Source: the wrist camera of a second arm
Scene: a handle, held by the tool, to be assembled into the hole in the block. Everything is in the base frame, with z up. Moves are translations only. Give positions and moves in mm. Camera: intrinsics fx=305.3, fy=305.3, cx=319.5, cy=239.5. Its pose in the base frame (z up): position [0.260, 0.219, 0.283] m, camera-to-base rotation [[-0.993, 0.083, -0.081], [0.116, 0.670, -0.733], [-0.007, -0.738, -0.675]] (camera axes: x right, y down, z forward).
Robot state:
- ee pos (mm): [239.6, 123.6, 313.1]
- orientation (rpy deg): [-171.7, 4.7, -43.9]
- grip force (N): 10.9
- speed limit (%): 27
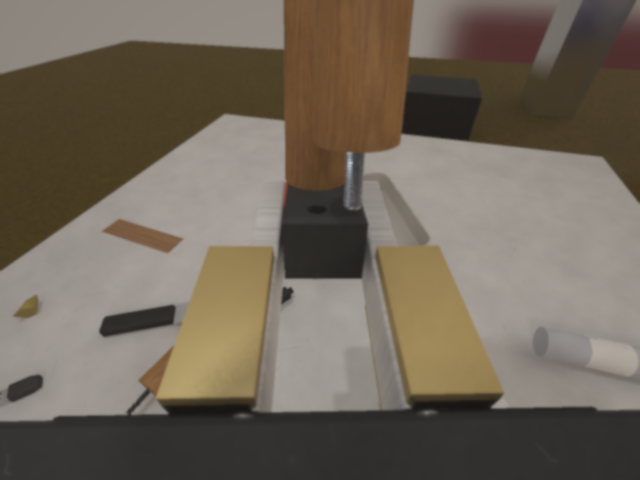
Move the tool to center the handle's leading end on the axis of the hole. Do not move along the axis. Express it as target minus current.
[11.6, -2.5, 0.1]
